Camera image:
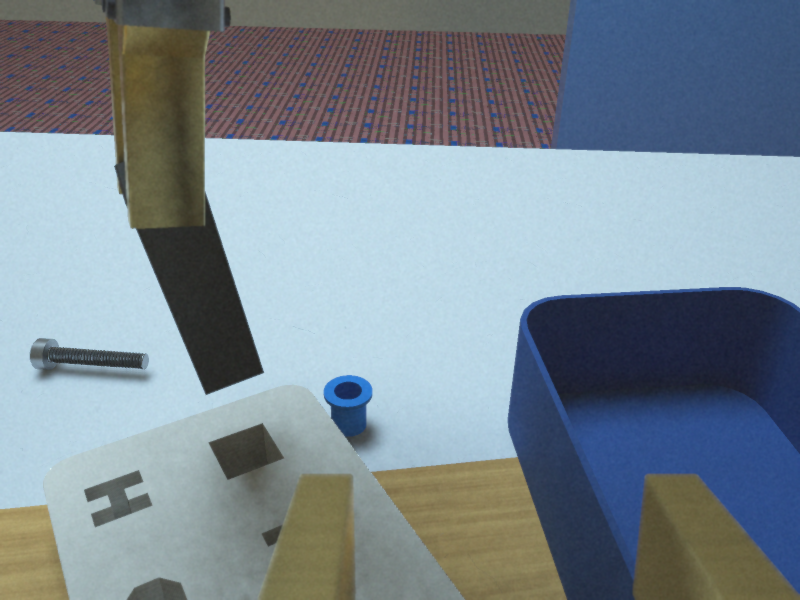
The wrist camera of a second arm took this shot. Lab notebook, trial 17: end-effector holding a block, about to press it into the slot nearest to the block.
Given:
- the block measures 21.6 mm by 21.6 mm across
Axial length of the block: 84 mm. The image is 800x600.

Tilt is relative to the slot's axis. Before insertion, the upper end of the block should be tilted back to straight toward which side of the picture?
Right
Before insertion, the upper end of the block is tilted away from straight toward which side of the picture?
Left
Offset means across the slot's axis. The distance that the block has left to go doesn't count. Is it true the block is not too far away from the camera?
No
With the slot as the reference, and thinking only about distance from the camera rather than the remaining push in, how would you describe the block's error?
Further from the camera than the target
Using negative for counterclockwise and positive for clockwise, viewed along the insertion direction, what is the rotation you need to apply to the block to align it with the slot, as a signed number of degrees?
-6.5°
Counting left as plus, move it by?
-2 mm
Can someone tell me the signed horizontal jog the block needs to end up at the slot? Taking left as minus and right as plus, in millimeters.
+2 mm
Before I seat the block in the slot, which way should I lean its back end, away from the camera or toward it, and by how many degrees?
Away from the camera, by 8.2 degrees.
